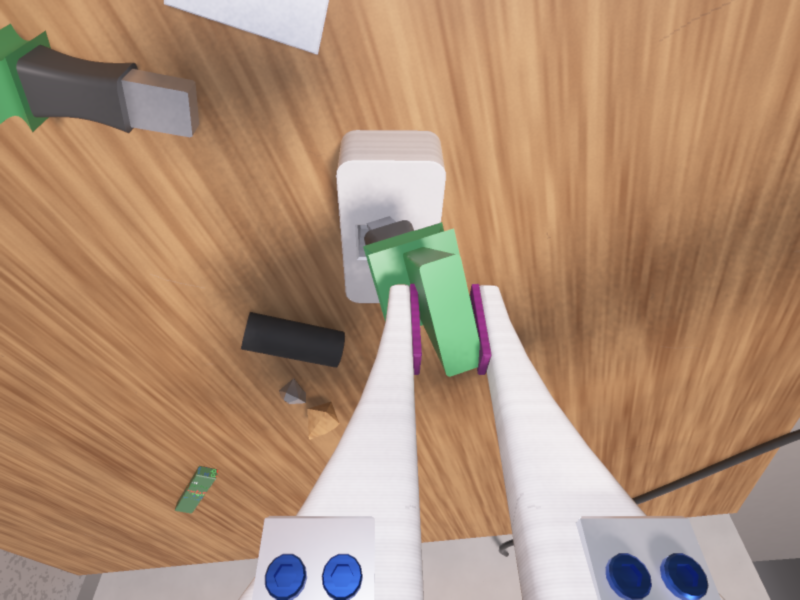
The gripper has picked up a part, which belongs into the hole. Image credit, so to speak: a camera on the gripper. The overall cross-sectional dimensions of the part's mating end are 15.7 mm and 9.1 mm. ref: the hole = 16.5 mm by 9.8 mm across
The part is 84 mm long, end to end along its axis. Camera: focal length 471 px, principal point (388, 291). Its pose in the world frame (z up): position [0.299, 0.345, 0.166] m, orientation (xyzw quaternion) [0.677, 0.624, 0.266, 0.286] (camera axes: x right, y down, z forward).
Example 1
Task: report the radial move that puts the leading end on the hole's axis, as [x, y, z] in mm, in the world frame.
[5.4, -5.5, 0.0]

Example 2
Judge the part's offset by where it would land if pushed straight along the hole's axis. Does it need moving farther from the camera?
Yes.

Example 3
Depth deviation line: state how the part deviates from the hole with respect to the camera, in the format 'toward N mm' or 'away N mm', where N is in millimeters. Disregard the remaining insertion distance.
toward 6.0 mm

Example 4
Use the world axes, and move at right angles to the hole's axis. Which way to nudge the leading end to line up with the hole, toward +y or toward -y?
-y

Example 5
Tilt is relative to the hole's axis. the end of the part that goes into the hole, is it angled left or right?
left

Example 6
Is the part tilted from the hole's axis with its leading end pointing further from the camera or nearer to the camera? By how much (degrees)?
28° further

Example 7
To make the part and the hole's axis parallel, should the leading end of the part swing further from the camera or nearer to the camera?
nearer

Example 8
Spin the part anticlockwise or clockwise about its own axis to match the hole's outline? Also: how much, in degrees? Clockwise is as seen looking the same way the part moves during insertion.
13° clockwise

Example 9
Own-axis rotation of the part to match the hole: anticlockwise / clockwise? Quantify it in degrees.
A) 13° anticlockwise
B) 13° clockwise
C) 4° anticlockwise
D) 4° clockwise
B

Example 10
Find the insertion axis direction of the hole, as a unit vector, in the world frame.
[0.00, 0.00, -1.00]

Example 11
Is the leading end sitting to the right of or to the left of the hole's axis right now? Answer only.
right

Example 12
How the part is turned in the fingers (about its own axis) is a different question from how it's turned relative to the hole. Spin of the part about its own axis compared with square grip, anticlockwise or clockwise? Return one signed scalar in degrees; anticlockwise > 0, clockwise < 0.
16

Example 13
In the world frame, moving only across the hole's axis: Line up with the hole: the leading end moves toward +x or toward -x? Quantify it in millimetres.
5.4 mm +x

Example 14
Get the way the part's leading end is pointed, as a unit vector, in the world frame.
[0.44, -0.22, -0.87]

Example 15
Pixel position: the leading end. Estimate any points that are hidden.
(383, 239)

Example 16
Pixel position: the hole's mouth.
(370, 243)

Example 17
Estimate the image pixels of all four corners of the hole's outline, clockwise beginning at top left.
(357, 226), (383, 226), (382, 258), (358, 258)

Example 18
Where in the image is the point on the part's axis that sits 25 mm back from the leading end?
(396, 254)

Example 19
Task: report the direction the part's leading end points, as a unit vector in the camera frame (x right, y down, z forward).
[-0.19, -0.31, 0.93]

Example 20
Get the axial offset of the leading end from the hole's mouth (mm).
4.6

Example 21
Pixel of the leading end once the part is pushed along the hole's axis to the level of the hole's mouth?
(383, 231)
